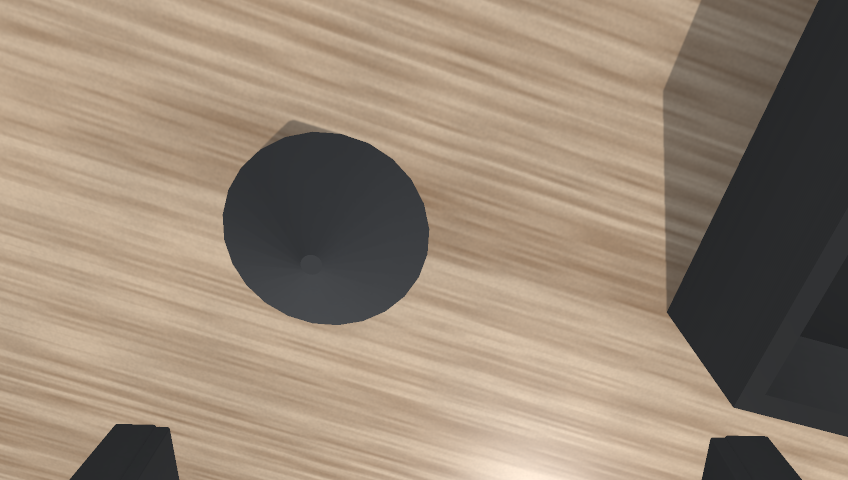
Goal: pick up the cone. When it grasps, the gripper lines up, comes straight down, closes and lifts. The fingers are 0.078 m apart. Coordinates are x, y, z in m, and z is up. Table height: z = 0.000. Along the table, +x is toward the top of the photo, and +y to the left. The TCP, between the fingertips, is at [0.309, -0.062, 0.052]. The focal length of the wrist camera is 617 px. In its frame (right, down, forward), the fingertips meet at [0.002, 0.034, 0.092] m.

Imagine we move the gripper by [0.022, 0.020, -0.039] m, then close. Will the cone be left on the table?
Yes

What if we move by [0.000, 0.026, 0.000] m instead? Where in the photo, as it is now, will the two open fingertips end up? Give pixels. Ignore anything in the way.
[8, 457] and [525, 467]
